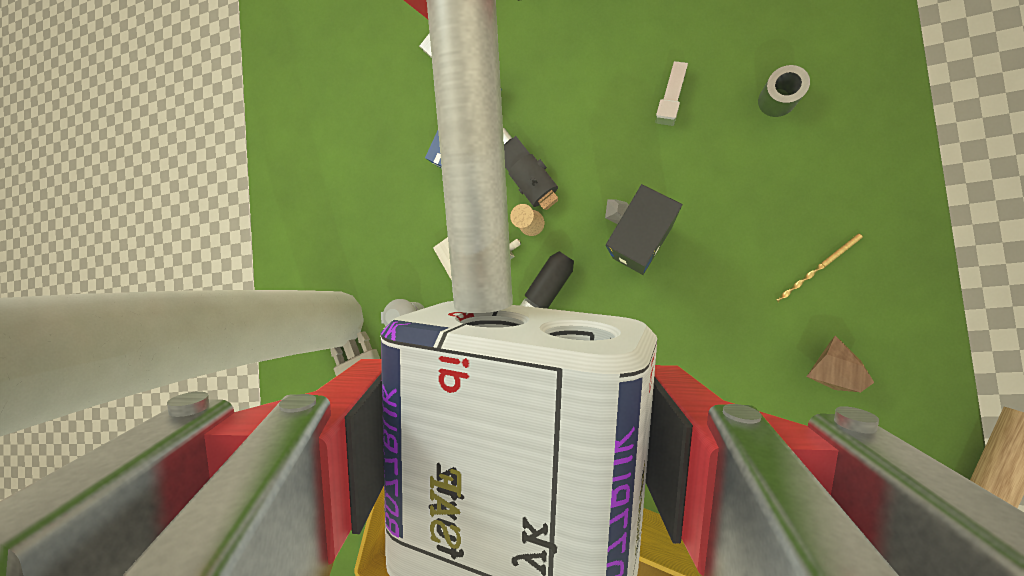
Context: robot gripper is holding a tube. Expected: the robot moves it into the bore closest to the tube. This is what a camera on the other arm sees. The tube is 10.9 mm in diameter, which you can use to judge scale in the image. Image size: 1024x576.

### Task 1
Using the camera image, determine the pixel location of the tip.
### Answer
(483, 304)

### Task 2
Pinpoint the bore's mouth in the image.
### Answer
(492, 318)

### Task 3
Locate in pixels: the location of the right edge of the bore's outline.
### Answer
(524, 318)

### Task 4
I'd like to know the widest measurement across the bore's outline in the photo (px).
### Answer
64

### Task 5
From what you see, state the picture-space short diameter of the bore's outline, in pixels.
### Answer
15

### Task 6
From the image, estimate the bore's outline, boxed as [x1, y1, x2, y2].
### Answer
[460, 311, 524, 326]

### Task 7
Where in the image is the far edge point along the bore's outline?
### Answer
(492, 311)

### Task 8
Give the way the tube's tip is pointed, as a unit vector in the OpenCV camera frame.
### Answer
[0.05, 0.97, 0.24]

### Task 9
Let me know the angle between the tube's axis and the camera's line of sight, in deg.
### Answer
74

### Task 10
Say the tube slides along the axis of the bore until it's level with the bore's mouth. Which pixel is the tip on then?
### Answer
(483, 312)

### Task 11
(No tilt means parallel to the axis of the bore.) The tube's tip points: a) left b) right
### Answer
b

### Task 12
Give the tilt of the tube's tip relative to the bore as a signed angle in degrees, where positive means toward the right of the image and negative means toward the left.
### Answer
+5°

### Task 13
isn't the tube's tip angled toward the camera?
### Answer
no

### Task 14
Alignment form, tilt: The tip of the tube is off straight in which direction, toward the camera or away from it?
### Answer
The tip is off straight by 4° away from the camera.

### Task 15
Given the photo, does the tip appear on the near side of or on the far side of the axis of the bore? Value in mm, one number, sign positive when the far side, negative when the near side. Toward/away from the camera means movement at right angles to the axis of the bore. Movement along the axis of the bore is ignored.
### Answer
5

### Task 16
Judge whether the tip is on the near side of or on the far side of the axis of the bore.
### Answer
far side

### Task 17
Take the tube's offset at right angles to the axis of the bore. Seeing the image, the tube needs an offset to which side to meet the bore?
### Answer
The right

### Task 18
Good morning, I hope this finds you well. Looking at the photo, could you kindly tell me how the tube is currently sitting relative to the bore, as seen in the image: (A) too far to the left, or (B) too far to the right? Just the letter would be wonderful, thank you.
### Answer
A

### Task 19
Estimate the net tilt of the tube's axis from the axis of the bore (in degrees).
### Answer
7
